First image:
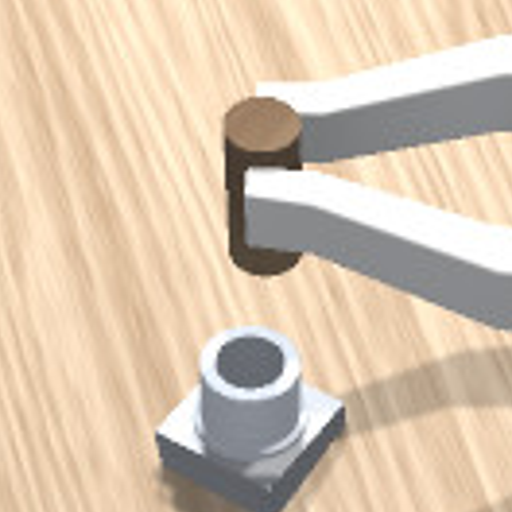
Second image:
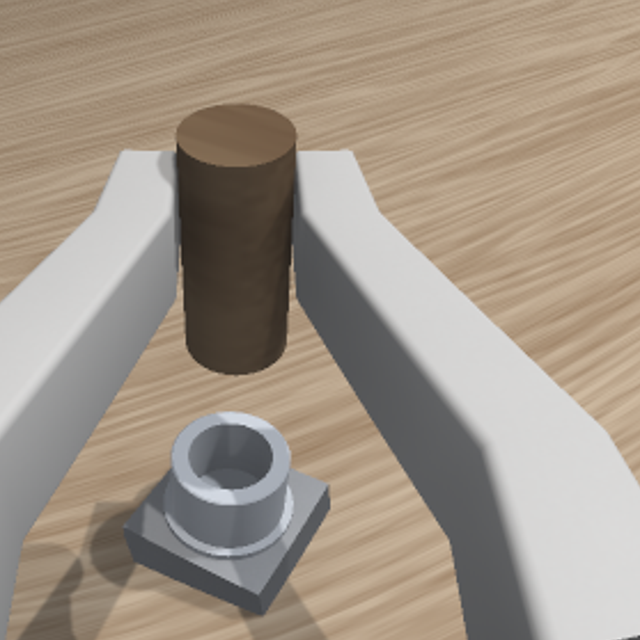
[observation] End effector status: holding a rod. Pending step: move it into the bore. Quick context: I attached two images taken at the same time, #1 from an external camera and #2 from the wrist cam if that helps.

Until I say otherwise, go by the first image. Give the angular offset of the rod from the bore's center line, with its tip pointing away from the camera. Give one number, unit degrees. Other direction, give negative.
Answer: 2

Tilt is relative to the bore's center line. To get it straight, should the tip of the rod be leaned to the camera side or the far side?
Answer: Lean it 2° to the camera side.

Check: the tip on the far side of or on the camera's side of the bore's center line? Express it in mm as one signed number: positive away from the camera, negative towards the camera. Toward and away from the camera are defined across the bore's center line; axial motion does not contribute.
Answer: 0

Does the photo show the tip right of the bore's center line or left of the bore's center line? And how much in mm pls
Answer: 4 mm right
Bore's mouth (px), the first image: (250, 362)
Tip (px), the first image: (266, 249)
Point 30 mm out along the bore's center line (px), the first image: (249, 281)
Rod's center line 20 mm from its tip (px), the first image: (264, 192)
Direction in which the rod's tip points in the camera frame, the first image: [-0.08, 0.63, 0.77]
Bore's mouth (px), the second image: (230, 455)
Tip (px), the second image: (236, 338)
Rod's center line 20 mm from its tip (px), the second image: (236, 252)
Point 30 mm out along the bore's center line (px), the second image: (234, 366)
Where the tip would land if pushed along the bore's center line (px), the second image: (230, 470)
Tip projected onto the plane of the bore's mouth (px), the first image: (265, 363)
